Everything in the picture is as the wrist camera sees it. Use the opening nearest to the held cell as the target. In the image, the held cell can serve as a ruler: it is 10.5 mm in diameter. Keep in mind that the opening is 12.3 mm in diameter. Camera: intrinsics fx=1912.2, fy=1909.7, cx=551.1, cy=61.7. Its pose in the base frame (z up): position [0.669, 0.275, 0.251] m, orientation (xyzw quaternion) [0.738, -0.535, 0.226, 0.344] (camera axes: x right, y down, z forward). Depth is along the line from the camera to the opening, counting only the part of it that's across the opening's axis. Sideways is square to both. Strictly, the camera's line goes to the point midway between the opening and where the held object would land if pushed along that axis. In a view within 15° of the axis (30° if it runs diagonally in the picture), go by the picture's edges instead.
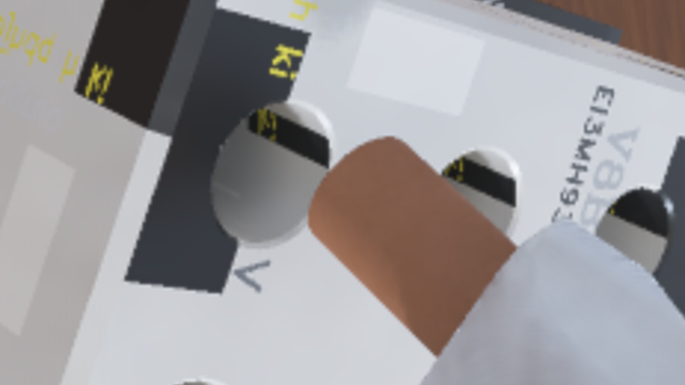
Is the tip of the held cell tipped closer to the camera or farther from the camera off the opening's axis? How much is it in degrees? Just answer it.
Closer, 13 degrees
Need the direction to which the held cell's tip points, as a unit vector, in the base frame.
[0.29, 0.16, -0.94]
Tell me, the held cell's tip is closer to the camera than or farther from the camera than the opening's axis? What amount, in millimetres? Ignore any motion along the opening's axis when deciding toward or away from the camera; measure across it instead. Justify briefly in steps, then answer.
Tip at (357, 186), opening at (275, 174)
Gap along the axis ≈ 8.4 mm
Pushed straight in, it lands at (293, 155)
Its miss has a component of 7.6 px farther from the camera
Scale that way ≈ 8.83 px/mm
Offset = 7.6 / 8.83 = 0.9 mm
Answer: Farther, 0.9 mm
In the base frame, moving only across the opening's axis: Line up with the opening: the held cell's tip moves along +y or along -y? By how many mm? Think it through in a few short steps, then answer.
Move down in the image ≈ 2.1 mm, along [-0.98, 0.19, 0.00]
Move farther from the camera ≈ -0.9 mm, along [-0.19, -0.98, 0.00]
y: 2.1 × 0.19 + -0.9 × -0.98 = 1.3 mm
Answer: +y, 1.3 mm
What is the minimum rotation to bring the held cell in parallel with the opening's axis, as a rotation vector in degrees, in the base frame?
[-9, 17, 0]
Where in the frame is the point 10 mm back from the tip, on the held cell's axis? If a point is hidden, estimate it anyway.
(435, 261)
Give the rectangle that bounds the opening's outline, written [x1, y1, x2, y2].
[214, 104, 333, 244]
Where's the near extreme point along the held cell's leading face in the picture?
(324, 173)
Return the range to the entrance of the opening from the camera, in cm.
16.2 cm
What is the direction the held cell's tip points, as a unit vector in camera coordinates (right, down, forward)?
[-0.67, -0.56, 0.49]
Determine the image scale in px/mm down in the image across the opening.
12.0
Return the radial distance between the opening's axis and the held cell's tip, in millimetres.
2.3 mm
